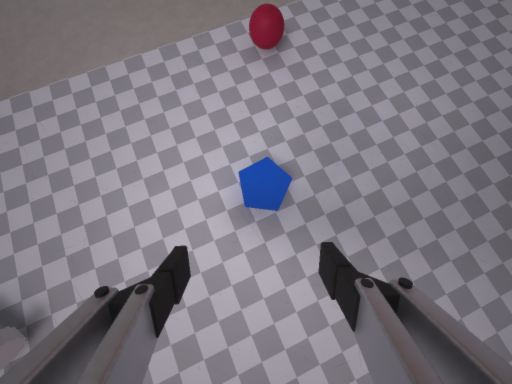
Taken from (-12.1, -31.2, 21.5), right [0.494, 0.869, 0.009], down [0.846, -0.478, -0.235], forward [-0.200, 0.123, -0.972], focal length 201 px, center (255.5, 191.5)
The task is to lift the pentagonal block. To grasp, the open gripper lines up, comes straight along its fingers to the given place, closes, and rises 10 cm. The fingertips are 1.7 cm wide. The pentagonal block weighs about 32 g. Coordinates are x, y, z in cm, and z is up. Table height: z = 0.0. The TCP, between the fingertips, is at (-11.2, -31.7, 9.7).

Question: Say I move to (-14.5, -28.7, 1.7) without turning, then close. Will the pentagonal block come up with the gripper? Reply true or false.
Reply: false
